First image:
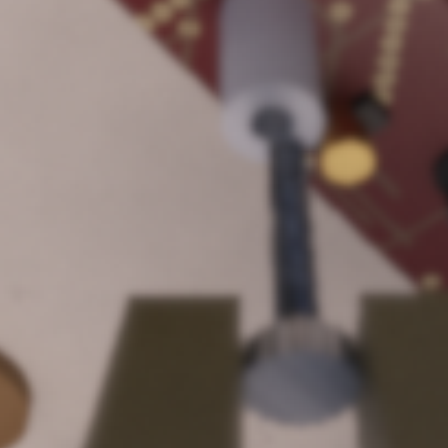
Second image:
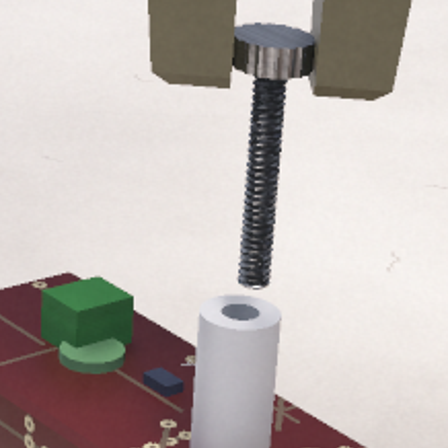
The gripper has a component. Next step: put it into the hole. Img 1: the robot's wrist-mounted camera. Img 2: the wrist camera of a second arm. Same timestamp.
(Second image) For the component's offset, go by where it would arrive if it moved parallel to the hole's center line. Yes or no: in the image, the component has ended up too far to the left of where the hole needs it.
No

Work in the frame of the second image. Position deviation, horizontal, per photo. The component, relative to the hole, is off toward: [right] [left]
Right
